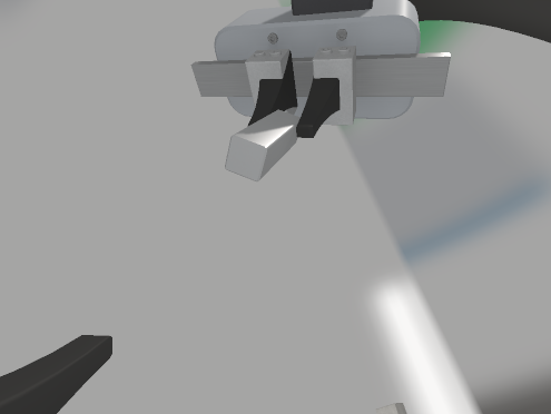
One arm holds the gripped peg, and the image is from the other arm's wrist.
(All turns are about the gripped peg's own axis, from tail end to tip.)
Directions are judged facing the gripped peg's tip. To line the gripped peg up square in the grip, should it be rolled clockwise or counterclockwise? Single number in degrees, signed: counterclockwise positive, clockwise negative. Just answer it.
19
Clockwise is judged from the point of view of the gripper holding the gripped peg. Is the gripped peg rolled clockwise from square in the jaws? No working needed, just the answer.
no
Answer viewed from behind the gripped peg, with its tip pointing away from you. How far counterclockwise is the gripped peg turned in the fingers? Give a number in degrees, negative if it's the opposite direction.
19
